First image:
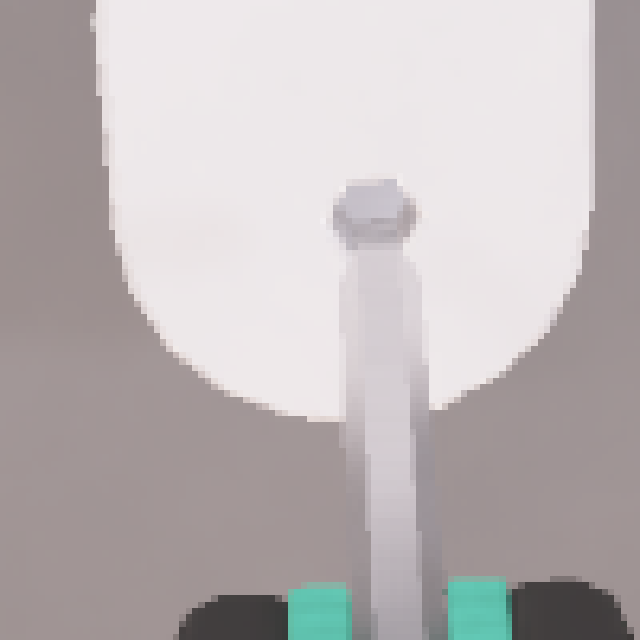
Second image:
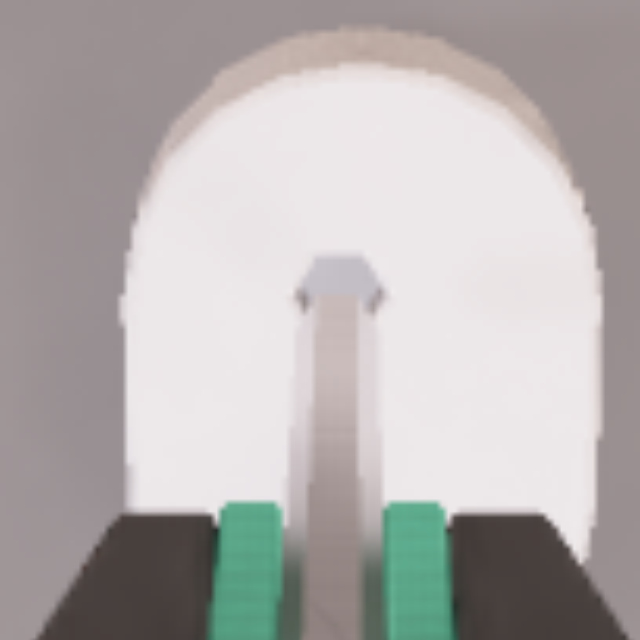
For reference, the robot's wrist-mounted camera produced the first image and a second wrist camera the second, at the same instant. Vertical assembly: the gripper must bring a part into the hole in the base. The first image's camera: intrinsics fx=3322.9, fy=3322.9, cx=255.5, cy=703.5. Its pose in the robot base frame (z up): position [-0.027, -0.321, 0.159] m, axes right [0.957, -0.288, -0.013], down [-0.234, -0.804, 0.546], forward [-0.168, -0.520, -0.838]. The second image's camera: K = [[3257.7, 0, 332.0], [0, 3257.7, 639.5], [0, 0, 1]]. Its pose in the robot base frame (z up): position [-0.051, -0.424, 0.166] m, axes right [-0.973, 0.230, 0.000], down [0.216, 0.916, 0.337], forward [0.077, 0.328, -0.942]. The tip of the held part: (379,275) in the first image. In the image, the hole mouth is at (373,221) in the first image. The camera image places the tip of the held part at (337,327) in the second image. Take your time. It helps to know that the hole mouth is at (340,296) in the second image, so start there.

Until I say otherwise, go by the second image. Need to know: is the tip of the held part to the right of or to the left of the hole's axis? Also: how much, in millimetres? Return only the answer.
left, 0.2 mm
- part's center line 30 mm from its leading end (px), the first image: (397,607)
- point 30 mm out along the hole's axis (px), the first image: (385,533)
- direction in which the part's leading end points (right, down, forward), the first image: [0.01, -0.54, 0.84]
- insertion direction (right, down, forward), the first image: [0.01, -0.55, 0.84]
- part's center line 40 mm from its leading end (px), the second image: (332,611)
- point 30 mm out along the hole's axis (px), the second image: (342,475)
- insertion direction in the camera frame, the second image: [0.00, -0.34, 0.94]
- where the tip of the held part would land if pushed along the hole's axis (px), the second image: (337,296)
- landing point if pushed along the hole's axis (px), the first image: (377,221)
